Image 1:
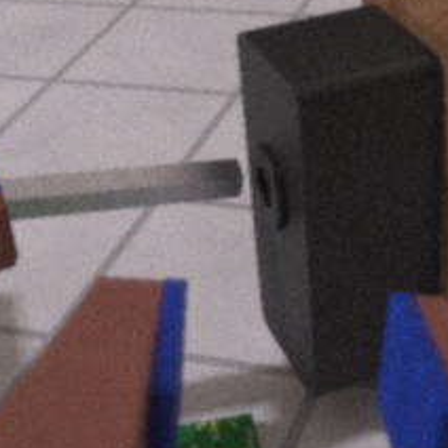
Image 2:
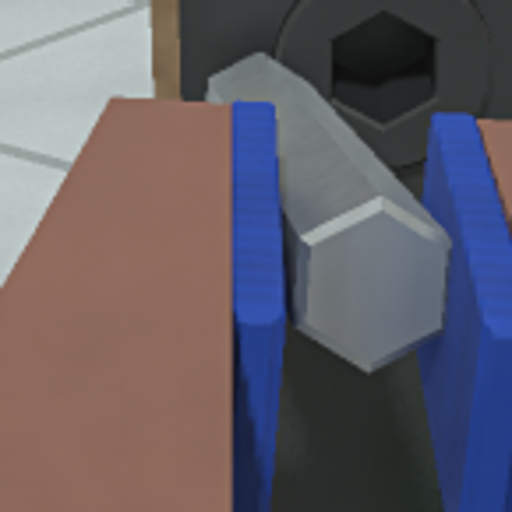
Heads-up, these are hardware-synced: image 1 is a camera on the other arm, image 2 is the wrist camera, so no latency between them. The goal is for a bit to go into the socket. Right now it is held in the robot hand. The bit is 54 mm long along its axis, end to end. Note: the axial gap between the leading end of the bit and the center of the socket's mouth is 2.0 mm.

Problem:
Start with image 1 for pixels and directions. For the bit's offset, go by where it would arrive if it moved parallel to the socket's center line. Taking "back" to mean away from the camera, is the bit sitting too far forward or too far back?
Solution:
too far back
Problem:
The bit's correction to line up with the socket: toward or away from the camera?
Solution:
Toward
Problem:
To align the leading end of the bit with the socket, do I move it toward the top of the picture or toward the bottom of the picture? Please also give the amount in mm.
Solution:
down, 3 mm
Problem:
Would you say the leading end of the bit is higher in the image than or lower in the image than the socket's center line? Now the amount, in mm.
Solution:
higher, 3 mm
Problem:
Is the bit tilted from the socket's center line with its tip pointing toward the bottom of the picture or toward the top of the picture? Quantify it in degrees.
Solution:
down, 7°
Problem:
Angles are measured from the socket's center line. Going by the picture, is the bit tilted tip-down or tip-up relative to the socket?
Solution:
tip-down
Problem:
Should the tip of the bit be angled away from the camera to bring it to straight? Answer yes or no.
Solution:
no
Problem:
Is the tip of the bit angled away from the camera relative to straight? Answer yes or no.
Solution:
yes
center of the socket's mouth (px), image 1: [263, 188]
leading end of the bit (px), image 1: [236, 177]
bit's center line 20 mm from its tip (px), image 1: [123, 188]
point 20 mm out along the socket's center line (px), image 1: [145, 217]
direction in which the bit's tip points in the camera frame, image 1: [0.91, -0.15, 0.40]
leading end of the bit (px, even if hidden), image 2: [256, 108]
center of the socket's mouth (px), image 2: [384, 71]
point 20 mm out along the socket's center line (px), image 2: [406, 181]
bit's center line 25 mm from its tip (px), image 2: [298, 171]
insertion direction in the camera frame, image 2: [-0.02, -0.39, 0.92]
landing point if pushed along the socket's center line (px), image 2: [255, 97]
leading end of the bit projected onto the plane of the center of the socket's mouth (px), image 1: [247, 174]
